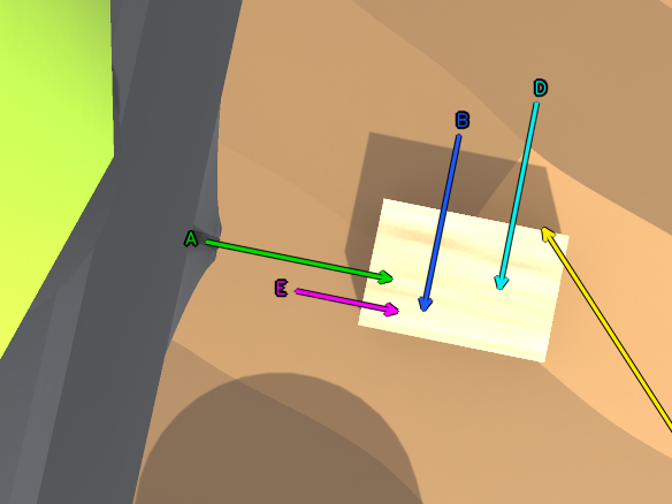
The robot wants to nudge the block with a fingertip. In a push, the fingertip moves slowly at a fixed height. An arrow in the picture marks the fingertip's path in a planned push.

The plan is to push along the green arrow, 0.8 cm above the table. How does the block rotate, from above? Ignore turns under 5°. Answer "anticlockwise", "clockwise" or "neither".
neither
